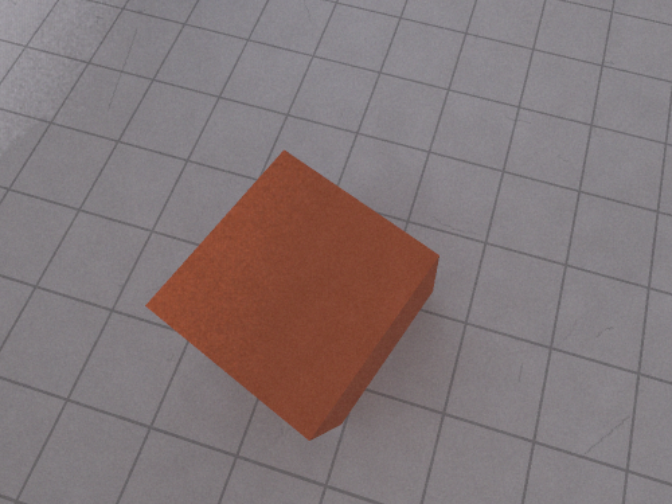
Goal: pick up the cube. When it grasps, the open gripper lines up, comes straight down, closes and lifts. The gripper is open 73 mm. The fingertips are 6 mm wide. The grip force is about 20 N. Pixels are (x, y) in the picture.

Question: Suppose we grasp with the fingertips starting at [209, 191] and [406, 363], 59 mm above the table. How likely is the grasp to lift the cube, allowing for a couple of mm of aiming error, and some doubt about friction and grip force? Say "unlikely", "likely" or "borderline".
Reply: unlikely
